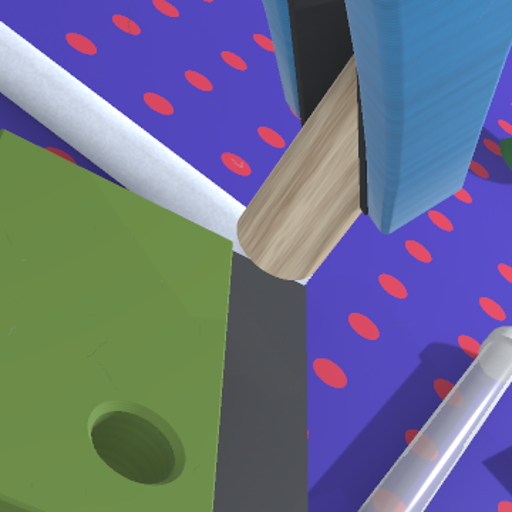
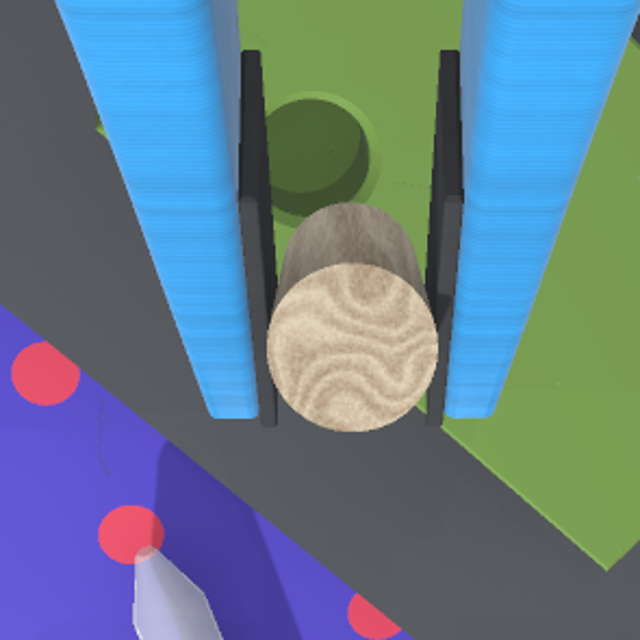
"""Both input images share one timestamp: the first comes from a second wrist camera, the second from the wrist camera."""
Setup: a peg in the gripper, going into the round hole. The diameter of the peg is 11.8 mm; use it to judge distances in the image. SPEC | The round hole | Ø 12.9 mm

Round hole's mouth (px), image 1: [137, 441]
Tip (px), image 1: [278, 242]
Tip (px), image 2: [350, 269]
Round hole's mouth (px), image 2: [310, 161]
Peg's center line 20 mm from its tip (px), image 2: [351, 304]
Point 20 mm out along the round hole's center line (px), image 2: [329, 214]
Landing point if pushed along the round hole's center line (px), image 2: [310, 156]
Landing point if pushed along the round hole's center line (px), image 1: [134, 442]

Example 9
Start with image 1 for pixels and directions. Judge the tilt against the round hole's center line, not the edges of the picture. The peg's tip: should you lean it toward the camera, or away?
toward

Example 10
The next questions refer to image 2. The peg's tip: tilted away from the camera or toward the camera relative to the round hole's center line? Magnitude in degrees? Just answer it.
11° away

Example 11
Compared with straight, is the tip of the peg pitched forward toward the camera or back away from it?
The tip is pitched back away from the camera.
